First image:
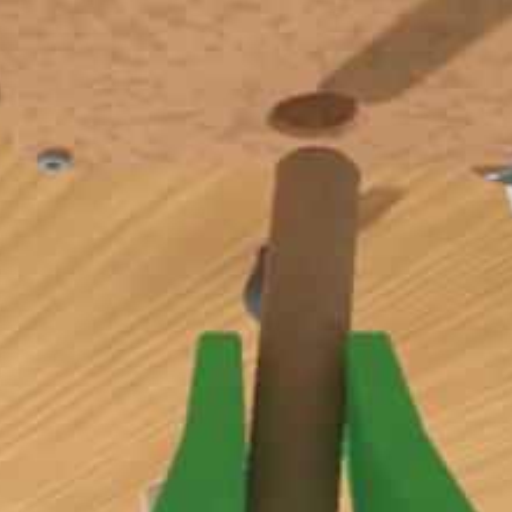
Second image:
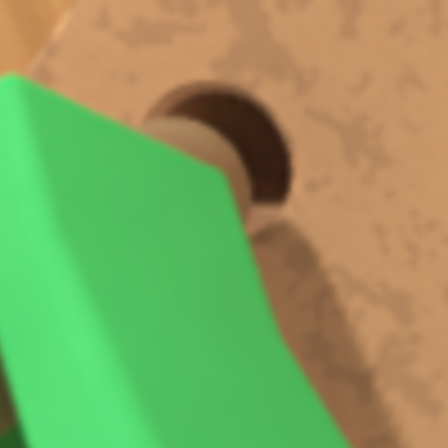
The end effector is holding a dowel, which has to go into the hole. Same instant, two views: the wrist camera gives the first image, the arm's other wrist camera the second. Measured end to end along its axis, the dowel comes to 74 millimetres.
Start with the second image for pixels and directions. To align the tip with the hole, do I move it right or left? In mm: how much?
0.0 mm

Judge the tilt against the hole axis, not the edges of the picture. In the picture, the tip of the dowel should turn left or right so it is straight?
right

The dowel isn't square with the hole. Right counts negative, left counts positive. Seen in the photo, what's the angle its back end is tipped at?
-5°

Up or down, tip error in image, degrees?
Down 4°

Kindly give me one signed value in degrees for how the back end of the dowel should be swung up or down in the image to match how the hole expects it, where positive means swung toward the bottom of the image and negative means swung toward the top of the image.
+4°
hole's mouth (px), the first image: [317, 116]
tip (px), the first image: [318, 160]
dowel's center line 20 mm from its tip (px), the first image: [308, 286]
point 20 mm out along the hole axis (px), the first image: [322, 241]
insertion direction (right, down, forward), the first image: [0.00, -0.90, 0.43]
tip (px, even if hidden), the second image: [182, 188]
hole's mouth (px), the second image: [216, 167]
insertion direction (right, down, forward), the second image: [0.50, -0.15, 0.85]
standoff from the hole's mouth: 7.2 mm
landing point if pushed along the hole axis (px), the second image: [215, 166]
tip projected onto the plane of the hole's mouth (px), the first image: [316, 116]

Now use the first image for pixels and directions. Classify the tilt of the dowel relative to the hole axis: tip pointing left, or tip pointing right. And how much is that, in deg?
6 deg right

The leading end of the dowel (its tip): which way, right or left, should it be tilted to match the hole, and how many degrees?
Left, 6°
